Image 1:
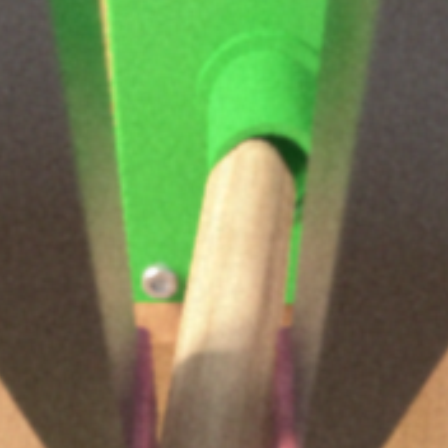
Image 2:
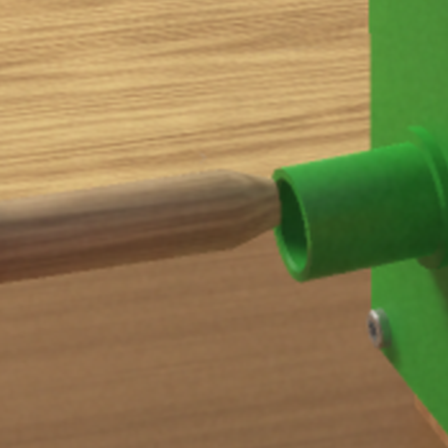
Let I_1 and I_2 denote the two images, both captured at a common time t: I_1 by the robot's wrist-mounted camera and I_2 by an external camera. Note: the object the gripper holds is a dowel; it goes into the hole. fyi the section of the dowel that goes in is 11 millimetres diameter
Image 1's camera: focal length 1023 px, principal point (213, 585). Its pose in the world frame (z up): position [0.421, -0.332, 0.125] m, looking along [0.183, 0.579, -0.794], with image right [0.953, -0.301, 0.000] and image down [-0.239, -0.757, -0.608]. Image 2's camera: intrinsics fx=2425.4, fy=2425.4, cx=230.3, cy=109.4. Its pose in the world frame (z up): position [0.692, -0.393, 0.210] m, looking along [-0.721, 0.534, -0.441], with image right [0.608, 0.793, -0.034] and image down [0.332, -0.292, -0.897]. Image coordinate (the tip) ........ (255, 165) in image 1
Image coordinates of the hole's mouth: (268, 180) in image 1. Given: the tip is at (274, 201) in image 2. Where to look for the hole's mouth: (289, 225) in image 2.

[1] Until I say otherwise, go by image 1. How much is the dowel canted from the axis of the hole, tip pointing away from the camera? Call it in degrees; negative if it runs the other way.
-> 1
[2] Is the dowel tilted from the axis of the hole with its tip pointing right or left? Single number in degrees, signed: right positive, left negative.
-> 6
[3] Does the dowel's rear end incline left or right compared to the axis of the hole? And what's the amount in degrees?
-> left, 6°
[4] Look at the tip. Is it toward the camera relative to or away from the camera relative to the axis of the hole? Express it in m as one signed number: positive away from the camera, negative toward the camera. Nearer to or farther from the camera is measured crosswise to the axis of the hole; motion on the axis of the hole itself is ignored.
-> -0.0031
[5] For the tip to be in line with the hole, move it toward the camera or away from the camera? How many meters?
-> away, 0.0031 m
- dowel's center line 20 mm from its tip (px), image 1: (241, 257)
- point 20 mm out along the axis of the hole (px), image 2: (149, 253)
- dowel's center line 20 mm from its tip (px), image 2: (130, 223)
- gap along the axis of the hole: 0.0014 m
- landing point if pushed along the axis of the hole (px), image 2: (284, 199)
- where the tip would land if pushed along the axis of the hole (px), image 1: (254, 159)
